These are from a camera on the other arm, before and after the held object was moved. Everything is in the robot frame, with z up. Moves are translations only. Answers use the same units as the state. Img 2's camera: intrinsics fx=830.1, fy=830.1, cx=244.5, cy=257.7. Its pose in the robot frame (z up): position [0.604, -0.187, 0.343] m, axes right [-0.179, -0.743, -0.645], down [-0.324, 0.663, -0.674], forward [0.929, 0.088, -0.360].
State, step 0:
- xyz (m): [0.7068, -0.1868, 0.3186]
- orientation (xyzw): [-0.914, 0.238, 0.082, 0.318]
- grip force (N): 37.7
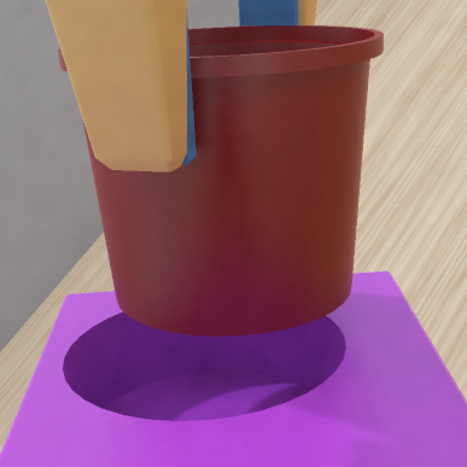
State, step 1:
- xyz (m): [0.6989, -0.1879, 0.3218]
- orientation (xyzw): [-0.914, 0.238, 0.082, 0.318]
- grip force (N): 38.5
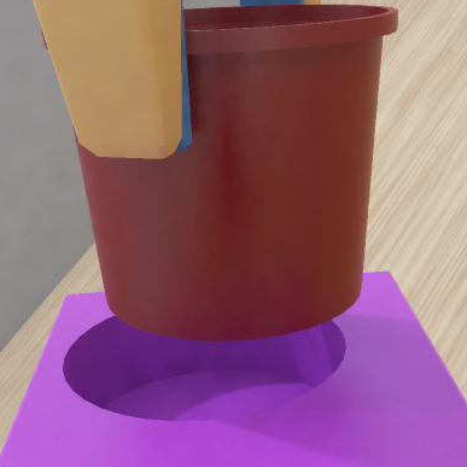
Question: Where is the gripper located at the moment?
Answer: [0.6989, -0.1879, 0.3218]
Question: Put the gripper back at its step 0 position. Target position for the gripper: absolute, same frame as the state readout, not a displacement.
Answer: [0.7068, -0.1868, 0.3186]
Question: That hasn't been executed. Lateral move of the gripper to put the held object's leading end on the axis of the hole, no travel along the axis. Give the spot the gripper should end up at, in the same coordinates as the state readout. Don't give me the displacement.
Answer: [0.7014, -0.1847, 0.3243]
